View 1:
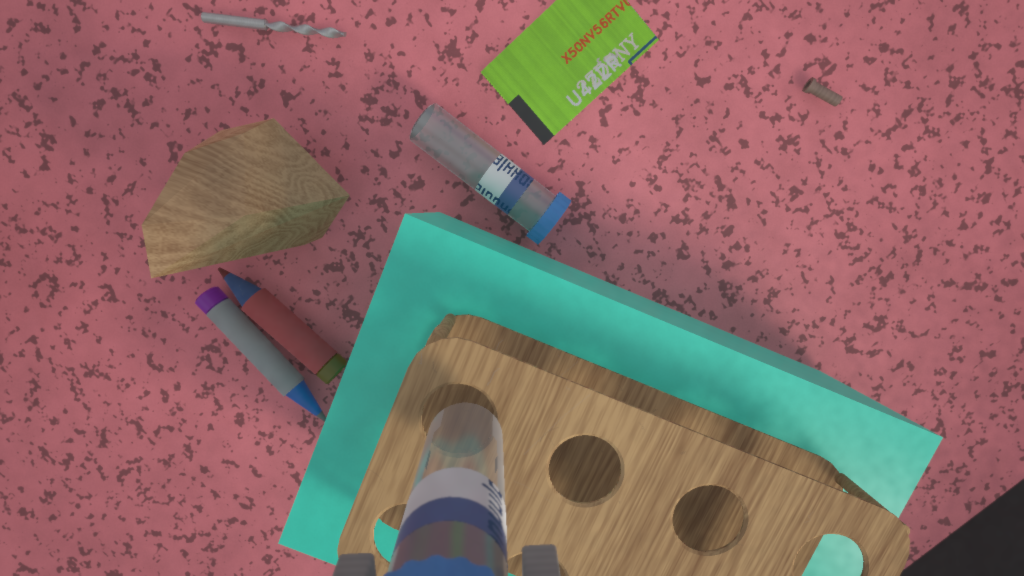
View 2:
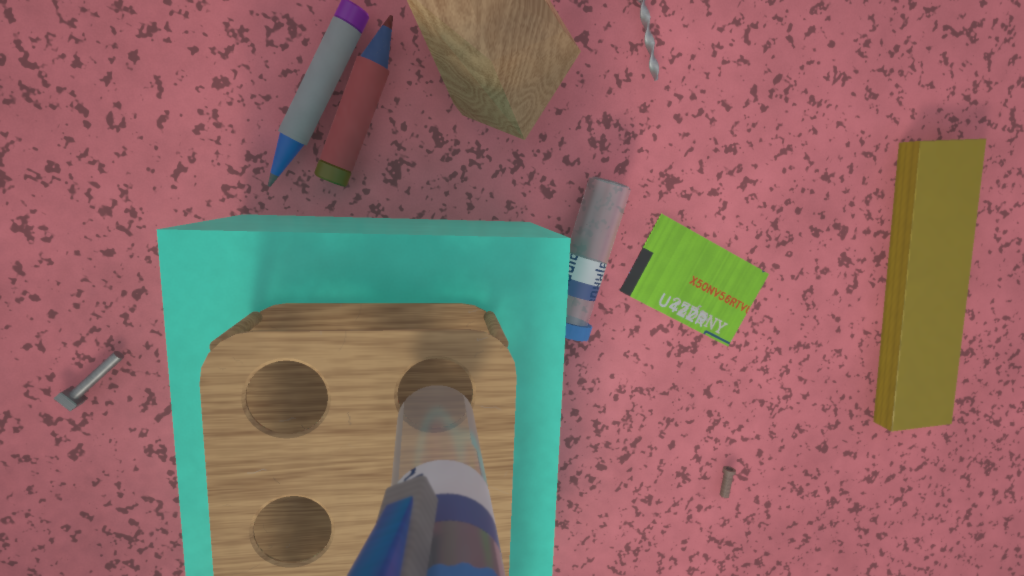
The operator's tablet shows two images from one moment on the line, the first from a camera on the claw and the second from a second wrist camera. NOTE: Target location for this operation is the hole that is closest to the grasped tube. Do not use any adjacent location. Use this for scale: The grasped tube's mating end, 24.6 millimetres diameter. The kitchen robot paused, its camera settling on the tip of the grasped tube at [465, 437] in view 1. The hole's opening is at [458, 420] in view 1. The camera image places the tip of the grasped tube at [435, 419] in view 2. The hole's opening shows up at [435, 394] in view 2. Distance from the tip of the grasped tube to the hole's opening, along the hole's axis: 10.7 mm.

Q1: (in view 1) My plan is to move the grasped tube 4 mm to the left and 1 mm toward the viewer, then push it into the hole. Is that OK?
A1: No. Tilt the grasped tube's rear end 3° to the left, pivoting on its leading end. Then make that move, and push it straight in.
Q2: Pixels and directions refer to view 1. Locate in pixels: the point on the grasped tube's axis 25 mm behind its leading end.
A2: [460, 474]
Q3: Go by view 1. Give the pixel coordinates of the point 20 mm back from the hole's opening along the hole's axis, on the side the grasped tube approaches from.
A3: [450, 444]
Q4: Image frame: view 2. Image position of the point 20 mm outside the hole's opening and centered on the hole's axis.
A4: [436, 419]
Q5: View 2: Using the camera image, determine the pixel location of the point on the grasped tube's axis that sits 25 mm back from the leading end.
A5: [438, 460]
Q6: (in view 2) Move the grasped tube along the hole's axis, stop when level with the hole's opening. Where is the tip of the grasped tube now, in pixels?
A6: [435, 405]
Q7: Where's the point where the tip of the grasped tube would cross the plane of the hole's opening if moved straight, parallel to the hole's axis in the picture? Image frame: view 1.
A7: [468, 424]
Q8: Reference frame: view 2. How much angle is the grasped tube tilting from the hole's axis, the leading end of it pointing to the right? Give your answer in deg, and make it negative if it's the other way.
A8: -1
